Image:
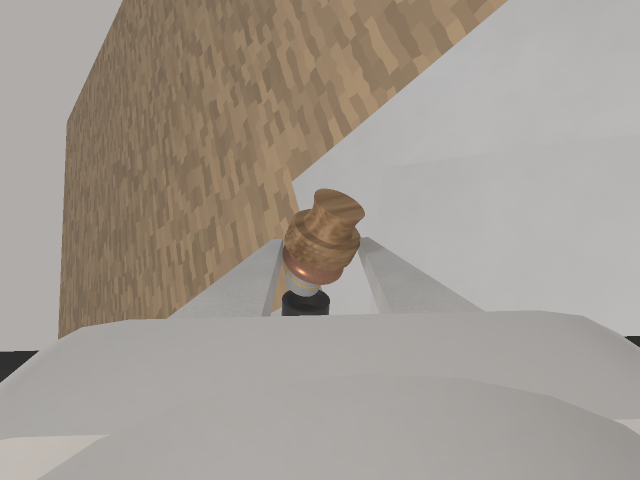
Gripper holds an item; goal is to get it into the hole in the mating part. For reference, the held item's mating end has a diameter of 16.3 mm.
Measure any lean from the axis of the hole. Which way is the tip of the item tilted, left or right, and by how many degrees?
Left, 17 degrees
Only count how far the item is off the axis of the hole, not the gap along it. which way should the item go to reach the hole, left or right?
right
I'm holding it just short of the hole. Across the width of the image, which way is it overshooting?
To the left.
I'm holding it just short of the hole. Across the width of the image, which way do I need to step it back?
To the right.
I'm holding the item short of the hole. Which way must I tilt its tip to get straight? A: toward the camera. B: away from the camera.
A
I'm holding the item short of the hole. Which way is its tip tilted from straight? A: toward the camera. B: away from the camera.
B
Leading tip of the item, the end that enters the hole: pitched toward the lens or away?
Away
